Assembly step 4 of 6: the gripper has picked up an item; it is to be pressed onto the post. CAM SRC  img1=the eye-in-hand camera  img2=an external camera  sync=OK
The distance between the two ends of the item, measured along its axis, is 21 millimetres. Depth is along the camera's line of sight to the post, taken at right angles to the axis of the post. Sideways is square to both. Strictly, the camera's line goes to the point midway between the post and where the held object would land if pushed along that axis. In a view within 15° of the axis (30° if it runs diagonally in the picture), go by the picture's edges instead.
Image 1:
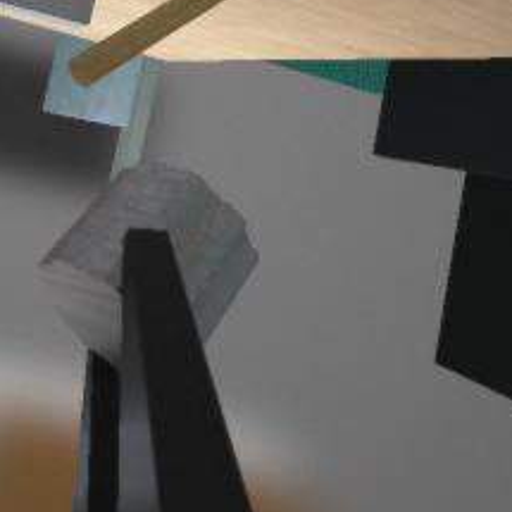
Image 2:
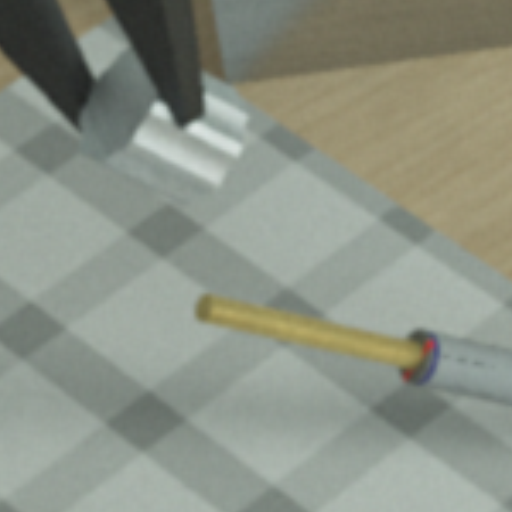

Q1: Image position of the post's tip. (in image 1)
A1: [79, 73]

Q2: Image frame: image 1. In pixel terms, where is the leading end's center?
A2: [185, 218]

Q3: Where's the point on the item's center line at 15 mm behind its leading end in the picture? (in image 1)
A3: [128, 294]

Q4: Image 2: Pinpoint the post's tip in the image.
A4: [203, 307]

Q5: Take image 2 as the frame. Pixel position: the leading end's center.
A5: [206, 146]

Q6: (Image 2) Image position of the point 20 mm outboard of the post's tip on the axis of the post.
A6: [115, 287]

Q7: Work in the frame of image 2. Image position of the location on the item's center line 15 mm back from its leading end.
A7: [143, 114]

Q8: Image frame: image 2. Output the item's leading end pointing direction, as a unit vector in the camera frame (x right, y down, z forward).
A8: [0.68, 0.41, 0.61]

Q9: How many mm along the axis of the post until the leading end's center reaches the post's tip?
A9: 4 mm

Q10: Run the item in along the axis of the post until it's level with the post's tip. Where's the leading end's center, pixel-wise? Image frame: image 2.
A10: [224, 151]

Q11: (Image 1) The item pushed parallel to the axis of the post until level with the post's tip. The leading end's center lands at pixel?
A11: [204, 203]

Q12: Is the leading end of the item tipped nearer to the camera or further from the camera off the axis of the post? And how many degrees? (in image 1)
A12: 3 deg further

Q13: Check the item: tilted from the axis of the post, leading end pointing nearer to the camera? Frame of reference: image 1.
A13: no

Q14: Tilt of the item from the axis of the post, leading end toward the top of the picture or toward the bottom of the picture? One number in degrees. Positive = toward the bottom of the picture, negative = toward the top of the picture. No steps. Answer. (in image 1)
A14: -10

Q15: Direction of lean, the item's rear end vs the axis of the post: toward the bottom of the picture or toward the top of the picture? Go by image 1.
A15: down

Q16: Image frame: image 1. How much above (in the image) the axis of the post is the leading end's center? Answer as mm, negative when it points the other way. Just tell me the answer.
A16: -29

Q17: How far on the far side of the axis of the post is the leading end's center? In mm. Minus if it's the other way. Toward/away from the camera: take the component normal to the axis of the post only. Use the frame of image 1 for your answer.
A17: -9

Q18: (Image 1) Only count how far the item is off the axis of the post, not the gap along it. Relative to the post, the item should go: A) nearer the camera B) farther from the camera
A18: B

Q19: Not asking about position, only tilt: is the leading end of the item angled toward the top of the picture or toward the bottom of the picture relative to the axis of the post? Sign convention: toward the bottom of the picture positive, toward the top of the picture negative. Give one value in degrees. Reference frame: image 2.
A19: +11

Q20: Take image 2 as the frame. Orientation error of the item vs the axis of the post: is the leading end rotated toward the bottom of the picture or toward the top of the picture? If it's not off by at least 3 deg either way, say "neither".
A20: down

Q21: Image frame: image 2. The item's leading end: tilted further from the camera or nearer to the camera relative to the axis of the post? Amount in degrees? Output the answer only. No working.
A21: 3 deg nearer
